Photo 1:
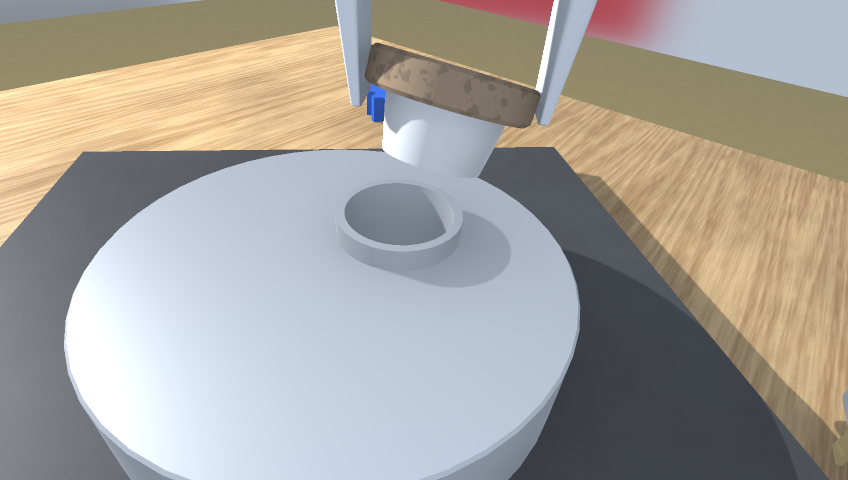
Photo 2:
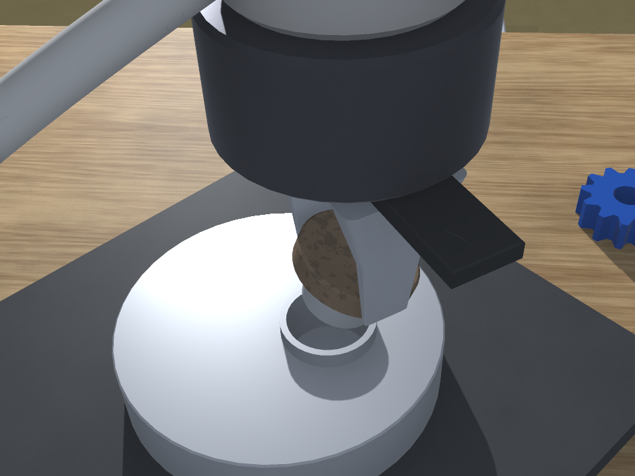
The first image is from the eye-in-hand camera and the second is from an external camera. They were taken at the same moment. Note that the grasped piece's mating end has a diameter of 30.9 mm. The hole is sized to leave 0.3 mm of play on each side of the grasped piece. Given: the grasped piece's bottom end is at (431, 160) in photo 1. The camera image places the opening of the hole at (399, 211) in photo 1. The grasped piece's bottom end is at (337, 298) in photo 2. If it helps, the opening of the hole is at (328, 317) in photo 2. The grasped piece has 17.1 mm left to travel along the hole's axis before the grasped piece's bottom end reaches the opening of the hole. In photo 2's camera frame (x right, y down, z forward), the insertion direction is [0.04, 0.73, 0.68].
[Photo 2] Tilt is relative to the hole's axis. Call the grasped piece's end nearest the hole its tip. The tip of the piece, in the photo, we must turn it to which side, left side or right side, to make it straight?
right

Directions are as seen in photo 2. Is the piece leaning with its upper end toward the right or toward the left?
Its upper end is leaning toward the right.

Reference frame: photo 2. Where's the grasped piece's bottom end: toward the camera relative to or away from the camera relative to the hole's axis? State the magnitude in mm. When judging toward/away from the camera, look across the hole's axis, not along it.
6.7 mm toward

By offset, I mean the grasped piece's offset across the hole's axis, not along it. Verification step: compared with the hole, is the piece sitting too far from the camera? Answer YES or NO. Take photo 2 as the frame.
NO

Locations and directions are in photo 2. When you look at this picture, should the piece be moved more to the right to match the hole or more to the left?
left
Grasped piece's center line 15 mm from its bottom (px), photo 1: (447, 103)
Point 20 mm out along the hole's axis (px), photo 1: (402, 147)
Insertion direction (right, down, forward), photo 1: [-0.07, 0.79, 0.61]
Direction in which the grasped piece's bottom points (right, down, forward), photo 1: [-0.27, 0.90, 0.34]
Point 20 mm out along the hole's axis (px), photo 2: (326, 279)
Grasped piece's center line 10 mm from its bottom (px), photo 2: (347, 280)
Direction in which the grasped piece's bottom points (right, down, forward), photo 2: [-0.31, 0.69, 0.66]
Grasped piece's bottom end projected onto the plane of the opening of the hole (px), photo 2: (338, 330)
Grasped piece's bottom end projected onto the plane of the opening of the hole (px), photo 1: (426, 213)
